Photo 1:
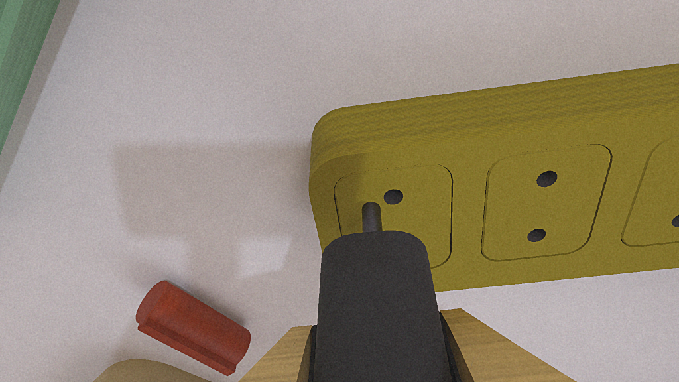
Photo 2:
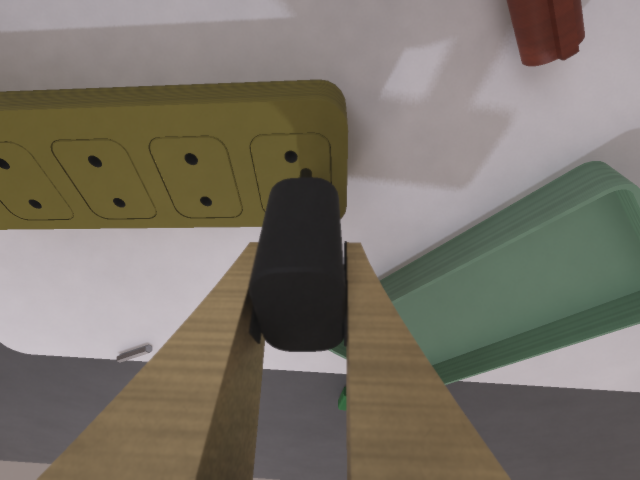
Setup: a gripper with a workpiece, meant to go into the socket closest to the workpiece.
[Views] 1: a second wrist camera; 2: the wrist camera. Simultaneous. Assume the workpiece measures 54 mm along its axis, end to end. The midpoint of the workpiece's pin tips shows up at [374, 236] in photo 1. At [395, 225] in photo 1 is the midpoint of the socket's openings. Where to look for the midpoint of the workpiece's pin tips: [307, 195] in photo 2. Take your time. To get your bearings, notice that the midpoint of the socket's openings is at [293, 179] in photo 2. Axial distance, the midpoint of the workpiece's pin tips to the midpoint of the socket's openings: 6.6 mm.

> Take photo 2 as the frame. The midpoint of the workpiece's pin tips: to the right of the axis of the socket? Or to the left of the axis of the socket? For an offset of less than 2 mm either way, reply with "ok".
right

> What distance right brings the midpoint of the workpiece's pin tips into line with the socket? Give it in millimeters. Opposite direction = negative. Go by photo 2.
-6.3

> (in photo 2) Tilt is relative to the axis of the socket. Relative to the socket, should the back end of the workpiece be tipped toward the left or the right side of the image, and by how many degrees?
Toward the left side, 1.8 degrees

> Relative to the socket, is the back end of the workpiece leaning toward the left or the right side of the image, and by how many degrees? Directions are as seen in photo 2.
Toward the right side, 1.8 degrees

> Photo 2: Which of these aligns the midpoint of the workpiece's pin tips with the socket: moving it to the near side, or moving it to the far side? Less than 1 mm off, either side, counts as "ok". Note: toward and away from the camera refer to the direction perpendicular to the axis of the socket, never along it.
near side
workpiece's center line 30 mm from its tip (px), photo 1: [381, 343]
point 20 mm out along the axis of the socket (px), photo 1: [405, 283]
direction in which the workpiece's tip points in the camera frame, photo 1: [0.01, -0.62, 0.79]
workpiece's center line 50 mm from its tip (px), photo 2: [301, 305]
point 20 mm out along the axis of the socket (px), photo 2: [287, 210]
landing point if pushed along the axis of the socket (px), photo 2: [309, 185]
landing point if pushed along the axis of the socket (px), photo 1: [372, 219]

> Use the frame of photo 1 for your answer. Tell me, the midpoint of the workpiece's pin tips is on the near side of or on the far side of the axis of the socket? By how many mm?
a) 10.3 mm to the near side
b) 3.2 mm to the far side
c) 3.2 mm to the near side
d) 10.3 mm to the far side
c
